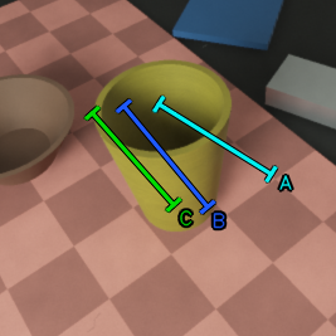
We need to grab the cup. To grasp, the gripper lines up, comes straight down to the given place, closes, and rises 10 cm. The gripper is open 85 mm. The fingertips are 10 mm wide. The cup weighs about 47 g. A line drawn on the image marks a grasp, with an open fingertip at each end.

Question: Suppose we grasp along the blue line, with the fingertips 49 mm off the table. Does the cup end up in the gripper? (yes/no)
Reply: yes
